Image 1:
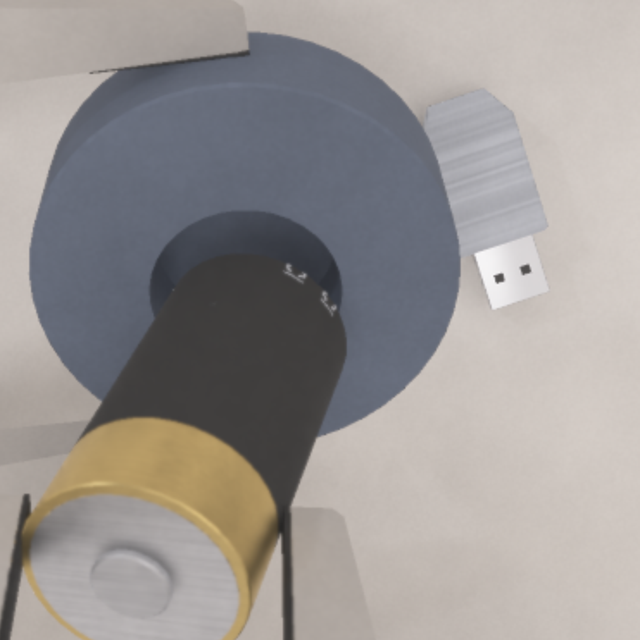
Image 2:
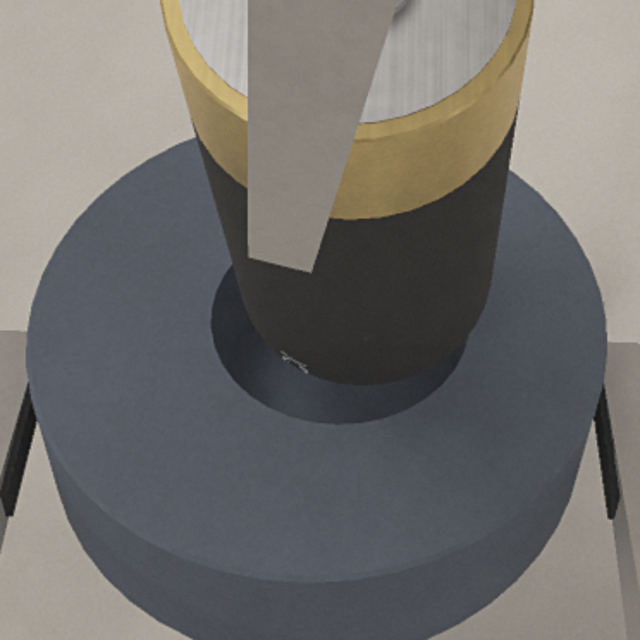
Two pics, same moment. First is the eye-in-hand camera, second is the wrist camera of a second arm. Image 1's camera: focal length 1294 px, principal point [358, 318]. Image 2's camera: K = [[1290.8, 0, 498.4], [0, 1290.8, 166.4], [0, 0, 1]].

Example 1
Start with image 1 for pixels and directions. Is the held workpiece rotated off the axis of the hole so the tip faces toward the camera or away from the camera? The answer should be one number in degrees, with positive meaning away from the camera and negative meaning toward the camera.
+1.2
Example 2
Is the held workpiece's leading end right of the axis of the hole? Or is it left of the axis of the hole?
right
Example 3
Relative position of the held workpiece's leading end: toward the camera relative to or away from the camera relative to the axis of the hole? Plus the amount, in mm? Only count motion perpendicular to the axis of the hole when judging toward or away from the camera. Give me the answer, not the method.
away, 2.3 mm
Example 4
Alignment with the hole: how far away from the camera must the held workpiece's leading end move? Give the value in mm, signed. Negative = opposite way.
-2.3
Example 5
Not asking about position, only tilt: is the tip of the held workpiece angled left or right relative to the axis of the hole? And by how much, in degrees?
right, 15.6°
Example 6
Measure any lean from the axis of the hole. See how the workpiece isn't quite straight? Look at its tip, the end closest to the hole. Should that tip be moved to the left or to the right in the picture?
Left
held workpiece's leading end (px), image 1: [256, 333]
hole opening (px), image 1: [246, 294]
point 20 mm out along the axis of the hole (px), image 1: [246, 377]
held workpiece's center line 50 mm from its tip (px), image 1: [133, 580]
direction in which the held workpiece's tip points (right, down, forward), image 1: [0.20, -0.52, 0.83]
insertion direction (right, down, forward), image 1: [-0.07, -0.55, 0.83]
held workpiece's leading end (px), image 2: [366, 266]
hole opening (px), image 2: [342, 313]
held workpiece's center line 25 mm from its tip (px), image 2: [359, 150]
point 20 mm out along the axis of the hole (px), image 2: [345, 186]
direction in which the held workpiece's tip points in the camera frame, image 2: [-0.07, 0.47, 0.88]
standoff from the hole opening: 6.7 mm
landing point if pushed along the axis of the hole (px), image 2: [365, 305]
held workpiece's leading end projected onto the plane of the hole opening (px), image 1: [256, 307]
